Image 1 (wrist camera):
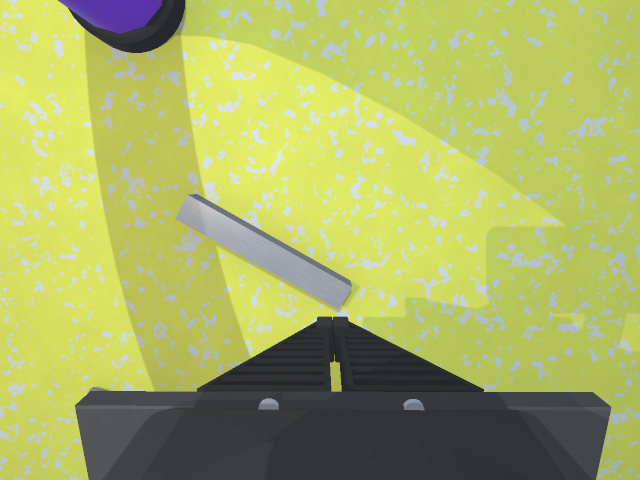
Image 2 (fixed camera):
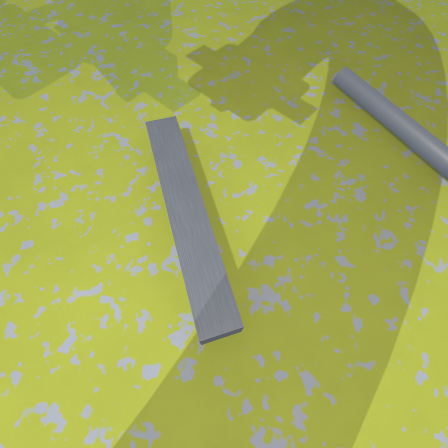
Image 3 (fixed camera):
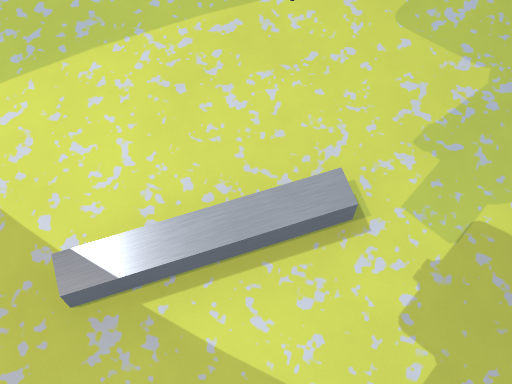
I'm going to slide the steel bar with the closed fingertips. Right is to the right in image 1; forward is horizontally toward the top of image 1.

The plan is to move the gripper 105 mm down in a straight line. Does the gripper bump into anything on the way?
No.
